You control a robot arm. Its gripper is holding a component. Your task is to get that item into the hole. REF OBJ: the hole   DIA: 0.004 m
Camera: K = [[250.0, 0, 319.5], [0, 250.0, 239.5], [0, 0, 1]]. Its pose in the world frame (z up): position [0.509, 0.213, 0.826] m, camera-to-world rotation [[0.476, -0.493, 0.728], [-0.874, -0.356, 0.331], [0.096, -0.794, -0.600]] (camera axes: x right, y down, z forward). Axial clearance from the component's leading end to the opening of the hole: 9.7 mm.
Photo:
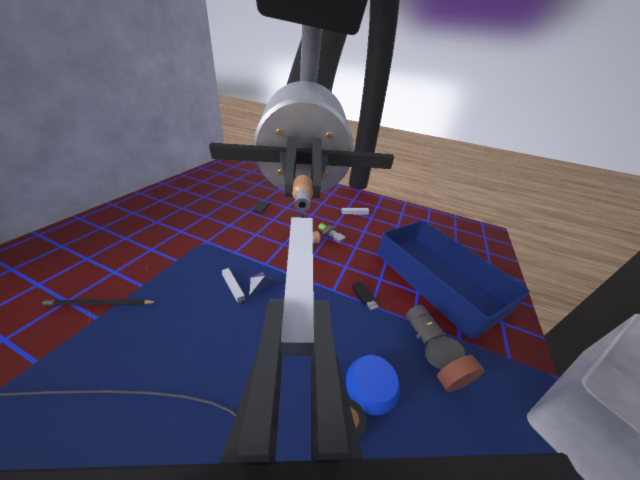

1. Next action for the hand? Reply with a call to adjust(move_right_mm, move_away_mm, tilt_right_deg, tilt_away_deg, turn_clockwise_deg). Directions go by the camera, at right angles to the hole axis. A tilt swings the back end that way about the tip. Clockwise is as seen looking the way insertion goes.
adjust(0.0, 0.0, 0, 0, 0)

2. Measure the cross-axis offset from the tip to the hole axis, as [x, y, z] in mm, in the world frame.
[0.0, 0.0, 0.0]

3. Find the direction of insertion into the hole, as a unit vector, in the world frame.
[0.85, 0.51, 0.10]

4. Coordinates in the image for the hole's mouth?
(302, 204)

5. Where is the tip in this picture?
(301, 216)

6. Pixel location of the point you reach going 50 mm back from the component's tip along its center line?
(298, 300)

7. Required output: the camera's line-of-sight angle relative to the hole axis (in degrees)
35°

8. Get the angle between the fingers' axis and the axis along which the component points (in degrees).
0°

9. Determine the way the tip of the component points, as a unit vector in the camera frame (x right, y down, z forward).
[-0.03, -0.68, 0.73]

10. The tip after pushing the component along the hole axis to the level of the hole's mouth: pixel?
(302, 204)

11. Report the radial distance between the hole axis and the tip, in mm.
0.0 mm
